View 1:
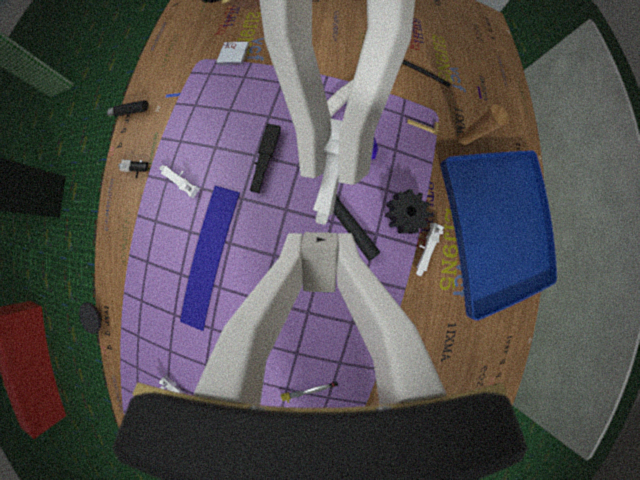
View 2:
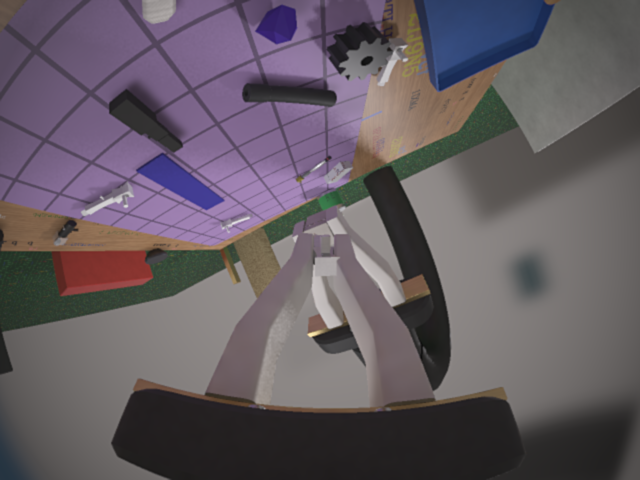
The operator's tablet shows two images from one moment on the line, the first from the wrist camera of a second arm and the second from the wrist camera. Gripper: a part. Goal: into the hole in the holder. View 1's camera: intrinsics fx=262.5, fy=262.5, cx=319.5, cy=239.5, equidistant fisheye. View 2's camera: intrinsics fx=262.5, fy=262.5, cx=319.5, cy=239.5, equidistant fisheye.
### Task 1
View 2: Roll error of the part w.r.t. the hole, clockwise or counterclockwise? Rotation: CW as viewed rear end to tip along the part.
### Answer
clockwise
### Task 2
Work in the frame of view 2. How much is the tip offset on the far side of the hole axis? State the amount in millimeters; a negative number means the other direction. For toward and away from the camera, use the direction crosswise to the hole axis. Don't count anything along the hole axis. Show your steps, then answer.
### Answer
View 2: tip at (315, 236), hole at (319, 237)
View 1: tip at (320, 222), hole at (320, 239)
Let g be the gap along the axis, d the offset away from view 2's camera, and s the offset to the right in view 2
s ≈ -2.9 mm
In view 2 it looks -0.5 mm out along the axis: 0.44 g + 0.9 d + 0.01 s = -0.5
In view 1 it looks 9.5 mm out along the axis: 0.89 g - 0.38 d - 0.26 s = 9.5
Solving: g = 7.9 mm, d = -4.4 mm
Final answer: -4.4
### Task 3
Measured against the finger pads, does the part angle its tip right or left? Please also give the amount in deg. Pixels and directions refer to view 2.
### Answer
left, 8 deg
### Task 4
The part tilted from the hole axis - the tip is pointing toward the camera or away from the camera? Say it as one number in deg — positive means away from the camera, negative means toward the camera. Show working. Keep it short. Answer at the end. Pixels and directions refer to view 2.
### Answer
Tip at (315, 236)
50 mm back along its center line: (325, 261)
If it were straight, that would be at (310, 275)
The difference has a component of 14.2 px toward the camera
At about 1.52 px/mm, that's 14.2 / 1.52 = 9.3 mm
Its rear end leans asin(9.3 / 50) = 11° that way, so its tip points away from the camera
Final answer: 11
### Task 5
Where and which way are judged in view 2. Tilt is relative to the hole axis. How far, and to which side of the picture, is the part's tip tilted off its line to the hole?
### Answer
8° to the left
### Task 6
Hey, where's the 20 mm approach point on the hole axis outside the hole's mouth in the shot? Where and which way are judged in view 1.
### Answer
(320, 206)
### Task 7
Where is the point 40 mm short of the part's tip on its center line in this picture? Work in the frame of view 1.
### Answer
(337, 154)
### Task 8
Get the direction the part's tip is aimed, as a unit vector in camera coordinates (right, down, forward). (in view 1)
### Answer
[-0.23, 0.89, 0.38]
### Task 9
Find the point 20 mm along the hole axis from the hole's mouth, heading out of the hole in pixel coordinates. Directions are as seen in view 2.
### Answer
(318, 250)
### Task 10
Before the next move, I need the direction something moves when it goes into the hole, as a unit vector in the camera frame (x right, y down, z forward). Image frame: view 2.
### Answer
[0.05, -0.45, 0.89]
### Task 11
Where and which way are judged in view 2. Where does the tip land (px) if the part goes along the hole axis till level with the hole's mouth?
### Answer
(316, 231)
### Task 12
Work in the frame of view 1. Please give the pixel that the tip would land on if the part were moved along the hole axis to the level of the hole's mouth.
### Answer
(320, 235)
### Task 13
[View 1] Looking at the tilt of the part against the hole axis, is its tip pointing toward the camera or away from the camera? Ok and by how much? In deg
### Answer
toward, 4 deg
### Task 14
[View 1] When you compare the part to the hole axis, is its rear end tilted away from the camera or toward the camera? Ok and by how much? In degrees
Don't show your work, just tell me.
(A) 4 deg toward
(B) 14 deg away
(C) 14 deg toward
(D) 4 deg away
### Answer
D
